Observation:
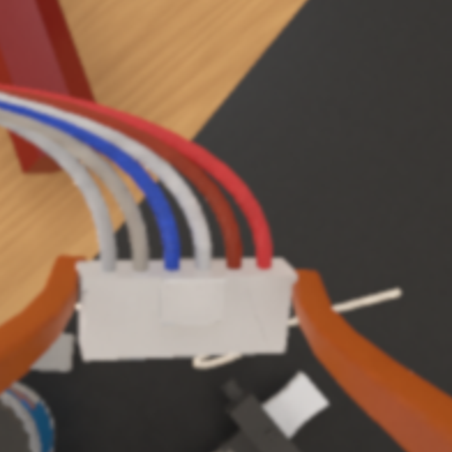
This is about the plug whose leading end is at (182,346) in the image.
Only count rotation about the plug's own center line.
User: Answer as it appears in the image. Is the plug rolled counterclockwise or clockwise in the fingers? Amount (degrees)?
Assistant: Counterclockwise, 12°
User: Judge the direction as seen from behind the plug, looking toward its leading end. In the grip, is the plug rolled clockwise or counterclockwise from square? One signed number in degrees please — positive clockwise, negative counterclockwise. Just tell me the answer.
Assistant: -12
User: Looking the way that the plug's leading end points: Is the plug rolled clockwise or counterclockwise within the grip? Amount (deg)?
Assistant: Counterclockwise, 12°
